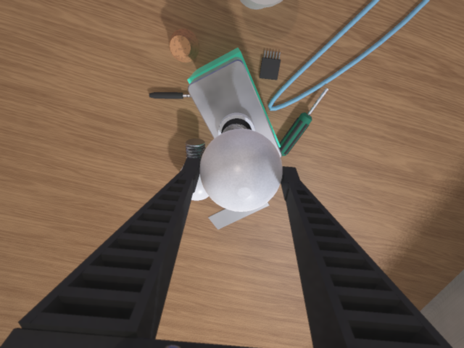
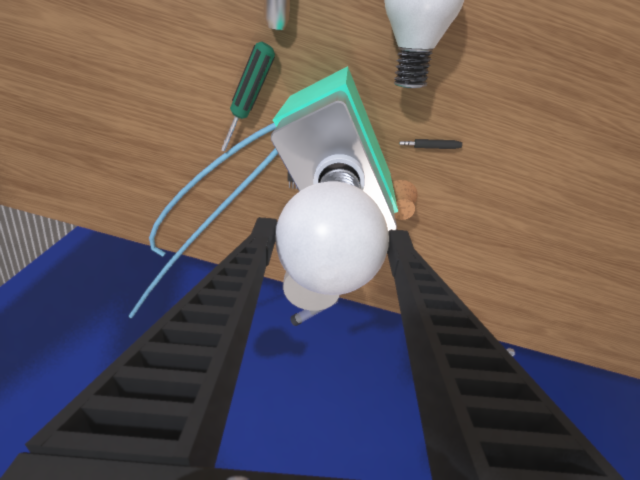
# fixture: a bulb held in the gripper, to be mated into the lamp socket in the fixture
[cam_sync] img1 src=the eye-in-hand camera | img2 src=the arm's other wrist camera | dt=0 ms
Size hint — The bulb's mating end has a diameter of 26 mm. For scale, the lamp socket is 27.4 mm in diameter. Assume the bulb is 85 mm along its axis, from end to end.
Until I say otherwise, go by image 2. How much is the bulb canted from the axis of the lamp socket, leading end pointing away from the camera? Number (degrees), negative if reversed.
1
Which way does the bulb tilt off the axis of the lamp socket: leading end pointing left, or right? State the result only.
Right
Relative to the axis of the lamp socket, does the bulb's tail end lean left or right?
Left
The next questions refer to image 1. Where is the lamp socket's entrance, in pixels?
[236, 133]
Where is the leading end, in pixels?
[235, 137]
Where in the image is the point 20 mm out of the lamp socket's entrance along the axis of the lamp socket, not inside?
[237, 141]
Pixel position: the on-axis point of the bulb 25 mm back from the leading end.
[237, 149]
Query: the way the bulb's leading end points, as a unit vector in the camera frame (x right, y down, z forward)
[-0.04, -0.49, 0.87]
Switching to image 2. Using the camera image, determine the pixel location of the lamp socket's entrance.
[339, 183]
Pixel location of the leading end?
[340, 188]
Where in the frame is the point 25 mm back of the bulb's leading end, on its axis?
[336, 206]
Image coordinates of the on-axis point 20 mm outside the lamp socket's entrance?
[337, 197]
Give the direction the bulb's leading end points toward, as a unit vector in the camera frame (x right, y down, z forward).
[0.12, -0.54, 0.83]
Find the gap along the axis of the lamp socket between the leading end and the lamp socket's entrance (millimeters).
9
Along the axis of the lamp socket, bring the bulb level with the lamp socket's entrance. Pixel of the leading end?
[340, 182]
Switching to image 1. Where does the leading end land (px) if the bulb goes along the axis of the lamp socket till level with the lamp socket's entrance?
[235, 134]
